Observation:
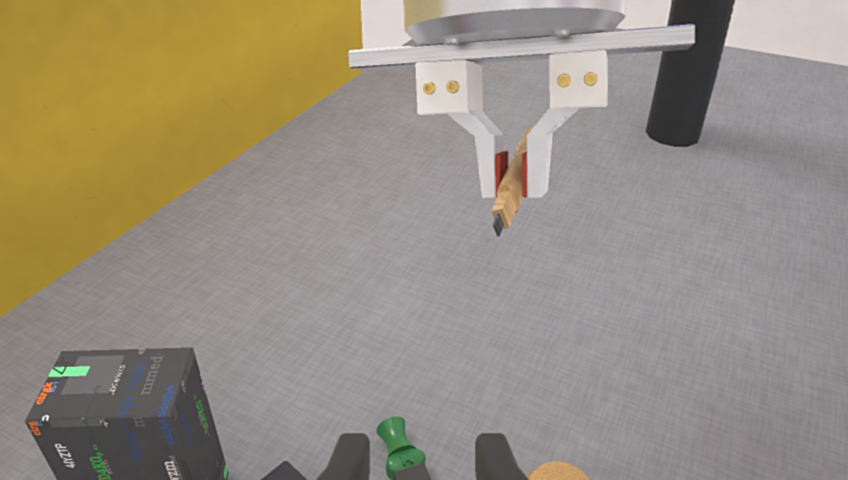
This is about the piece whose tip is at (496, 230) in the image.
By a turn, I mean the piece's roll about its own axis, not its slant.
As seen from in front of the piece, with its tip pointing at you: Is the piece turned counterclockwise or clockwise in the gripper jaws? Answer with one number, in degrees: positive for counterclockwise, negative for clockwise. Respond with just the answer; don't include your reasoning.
+15
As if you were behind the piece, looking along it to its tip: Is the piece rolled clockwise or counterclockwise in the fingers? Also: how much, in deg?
Clockwise, 15°
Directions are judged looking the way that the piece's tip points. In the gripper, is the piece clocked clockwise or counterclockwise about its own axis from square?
Clockwise
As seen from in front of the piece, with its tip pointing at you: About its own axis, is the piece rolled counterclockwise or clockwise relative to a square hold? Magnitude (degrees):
Counterclockwise, 15°
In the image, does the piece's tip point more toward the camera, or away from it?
Toward
